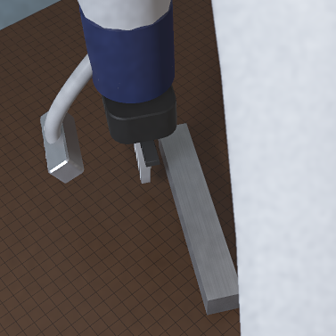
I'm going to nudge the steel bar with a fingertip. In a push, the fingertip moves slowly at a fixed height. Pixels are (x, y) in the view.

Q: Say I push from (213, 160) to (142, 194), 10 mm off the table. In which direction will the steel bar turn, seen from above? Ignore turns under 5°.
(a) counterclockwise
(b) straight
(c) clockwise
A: a
